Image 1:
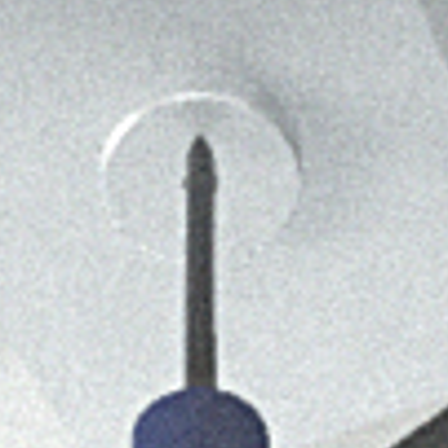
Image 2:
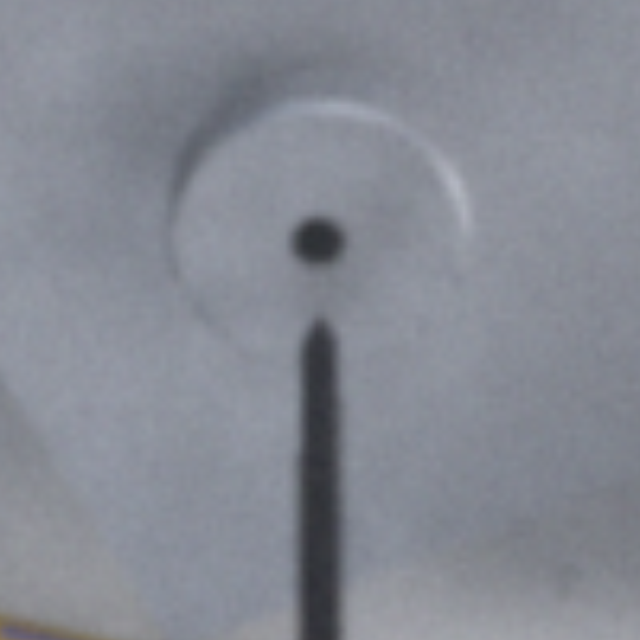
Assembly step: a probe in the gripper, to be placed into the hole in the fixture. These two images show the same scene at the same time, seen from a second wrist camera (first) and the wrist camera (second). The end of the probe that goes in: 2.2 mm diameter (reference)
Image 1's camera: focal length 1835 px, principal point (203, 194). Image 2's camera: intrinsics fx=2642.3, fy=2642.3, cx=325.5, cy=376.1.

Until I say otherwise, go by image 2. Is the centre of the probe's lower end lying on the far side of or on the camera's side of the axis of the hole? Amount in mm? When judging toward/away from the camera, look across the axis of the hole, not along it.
far side, 5 mm
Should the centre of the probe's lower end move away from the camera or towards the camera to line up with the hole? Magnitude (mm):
towards, 5 mm
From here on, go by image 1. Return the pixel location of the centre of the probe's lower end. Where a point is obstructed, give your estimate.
(200, 134)
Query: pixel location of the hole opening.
(201, 183)
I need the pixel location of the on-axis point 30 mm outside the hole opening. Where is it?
(201, 416)
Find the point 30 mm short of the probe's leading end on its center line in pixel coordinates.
(200, 362)
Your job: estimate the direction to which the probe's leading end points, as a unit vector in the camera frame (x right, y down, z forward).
[0.00, -0.53, 0.85]
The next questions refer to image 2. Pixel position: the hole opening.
(318, 241)
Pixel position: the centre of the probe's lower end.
(320, 317)
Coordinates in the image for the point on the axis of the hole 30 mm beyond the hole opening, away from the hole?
(317, 566)
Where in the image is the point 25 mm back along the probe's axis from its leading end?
(320, 586)
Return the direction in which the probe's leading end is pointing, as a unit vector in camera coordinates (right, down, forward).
[0.00, -0.53, 0.85]
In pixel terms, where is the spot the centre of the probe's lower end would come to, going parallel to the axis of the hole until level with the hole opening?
(320, 315)
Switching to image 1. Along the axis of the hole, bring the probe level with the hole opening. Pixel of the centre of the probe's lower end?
(200, 133)
